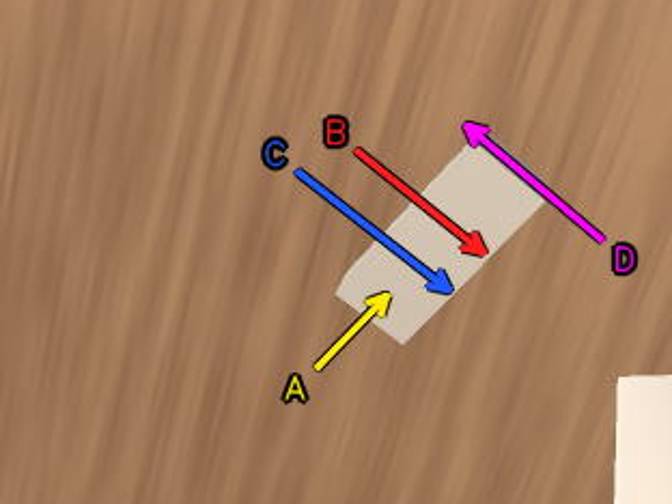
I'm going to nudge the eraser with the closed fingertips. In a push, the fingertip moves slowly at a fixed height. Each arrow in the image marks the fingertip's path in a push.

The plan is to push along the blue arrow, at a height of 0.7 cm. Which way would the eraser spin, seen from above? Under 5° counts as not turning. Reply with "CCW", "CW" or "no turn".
CCW
